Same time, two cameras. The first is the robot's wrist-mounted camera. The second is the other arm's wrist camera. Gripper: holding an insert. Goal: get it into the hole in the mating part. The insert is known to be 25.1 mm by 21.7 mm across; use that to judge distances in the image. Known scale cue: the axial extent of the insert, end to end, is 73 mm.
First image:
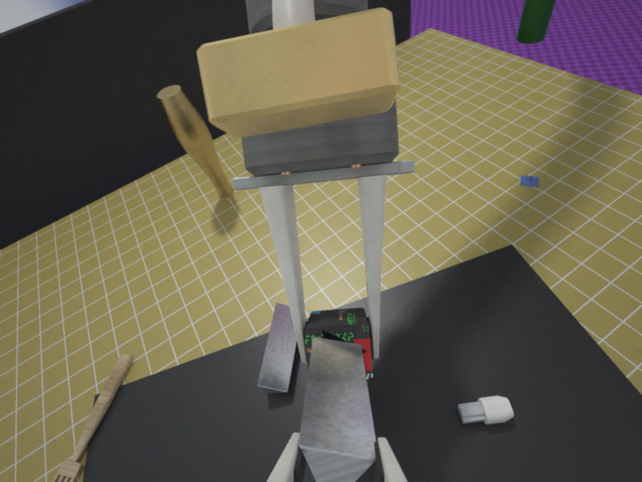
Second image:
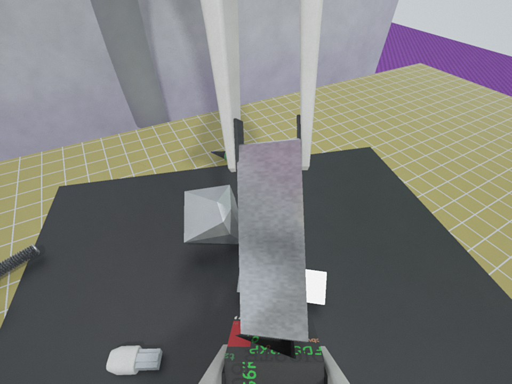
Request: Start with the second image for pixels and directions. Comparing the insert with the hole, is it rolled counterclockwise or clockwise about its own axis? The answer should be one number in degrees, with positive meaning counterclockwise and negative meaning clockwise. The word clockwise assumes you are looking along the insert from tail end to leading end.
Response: 16
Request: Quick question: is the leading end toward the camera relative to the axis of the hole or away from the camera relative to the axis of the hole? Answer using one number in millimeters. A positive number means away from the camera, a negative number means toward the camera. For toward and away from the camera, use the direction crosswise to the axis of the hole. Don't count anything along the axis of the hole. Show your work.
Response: The second image: leading end at (277,330), hole at (273,336)
The first image: leading end at (334,352), hole at (338,353)
Let g be the gap along the axis, d the offset away from the second image's camera, and s the offset to the right in the second image
s ≈ 1.8 mm
In the second image it looks 1.9 mm out along the axis: 0.85 g + 0.53 d = 1.9
In the first image it looks 0.0 mm out along the axis: 0.37 g + 0.92 d + 0.11 s = 0.0
Solving: g = 3.2 mm, d = -1.5 mm
Final answer: -1.5
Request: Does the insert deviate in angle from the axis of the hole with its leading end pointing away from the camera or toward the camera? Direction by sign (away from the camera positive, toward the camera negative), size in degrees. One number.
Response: -7
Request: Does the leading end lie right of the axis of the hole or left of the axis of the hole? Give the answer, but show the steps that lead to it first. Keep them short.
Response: Leading end at (277,330), hole at (273,336)
Gap along the axis ≈ 3.2 mm
Pushed straight in, it lands at (277,338)
Its miss has a component of 4.5 px right
Scale that way ≈ 2.57 px/mm
Offset = 4.5 / 2.57 = 1.8 mm
Final answer: Right
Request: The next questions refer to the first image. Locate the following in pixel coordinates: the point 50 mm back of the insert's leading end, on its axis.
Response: (334,421)
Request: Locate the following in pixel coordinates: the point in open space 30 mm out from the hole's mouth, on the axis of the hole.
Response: (337,379)
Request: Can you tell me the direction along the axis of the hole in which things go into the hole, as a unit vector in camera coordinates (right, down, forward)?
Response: [0.07, -0.06, 1.00]
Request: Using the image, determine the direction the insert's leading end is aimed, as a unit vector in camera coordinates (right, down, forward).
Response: [0.04, -0.19, 0.98]
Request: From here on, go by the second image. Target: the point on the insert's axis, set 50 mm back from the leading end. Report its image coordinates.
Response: (273,201)
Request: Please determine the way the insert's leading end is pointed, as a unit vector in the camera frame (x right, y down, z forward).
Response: [0.03, 1.00, -0.07]
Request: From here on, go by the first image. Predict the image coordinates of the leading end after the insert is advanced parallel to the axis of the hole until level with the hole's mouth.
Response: (335,350)
